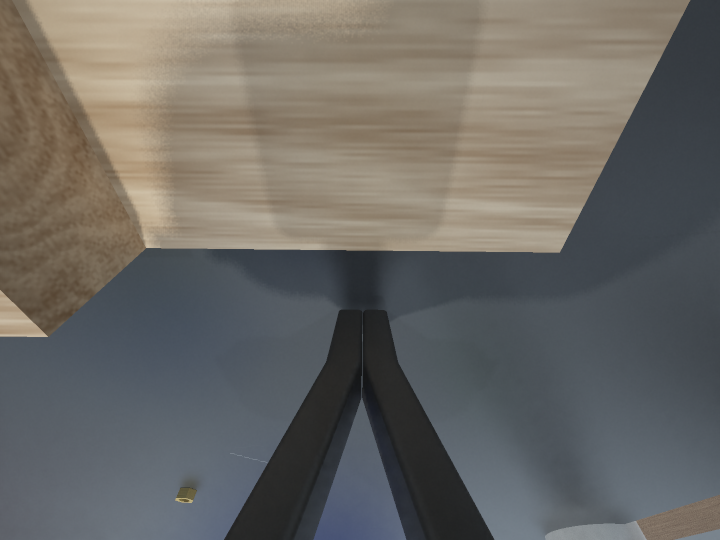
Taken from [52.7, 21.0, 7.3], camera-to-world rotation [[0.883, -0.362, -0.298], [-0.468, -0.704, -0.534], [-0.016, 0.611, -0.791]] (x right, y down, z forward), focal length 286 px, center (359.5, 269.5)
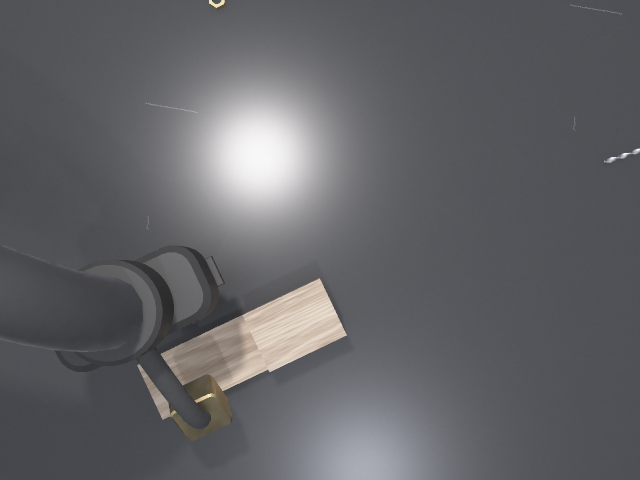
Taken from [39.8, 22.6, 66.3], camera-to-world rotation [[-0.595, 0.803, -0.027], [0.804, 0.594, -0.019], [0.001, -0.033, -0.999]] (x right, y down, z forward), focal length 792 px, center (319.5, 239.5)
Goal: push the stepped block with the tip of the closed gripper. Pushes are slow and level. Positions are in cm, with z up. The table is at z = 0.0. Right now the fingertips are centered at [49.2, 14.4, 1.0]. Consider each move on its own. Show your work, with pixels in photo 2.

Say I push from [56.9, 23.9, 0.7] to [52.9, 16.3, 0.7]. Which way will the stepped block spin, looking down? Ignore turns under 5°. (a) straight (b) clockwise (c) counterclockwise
Center of mass: [262, 338]
Path: [207, 443] to [163, 348]
Looking along the push, its line passes 7.8 cm left of the center of mass.
Pushing on the left turns it clockwise.
Answer: b

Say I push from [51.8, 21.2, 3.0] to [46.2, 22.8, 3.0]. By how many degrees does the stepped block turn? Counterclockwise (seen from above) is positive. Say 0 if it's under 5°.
Center of mass: [262, 338]
Path: [215, 377] to [273, 332]
Looking along the push, its line passes 0.1 cm right of the center of mass.
That leaves almost no lever to turn it.
Answer: 0
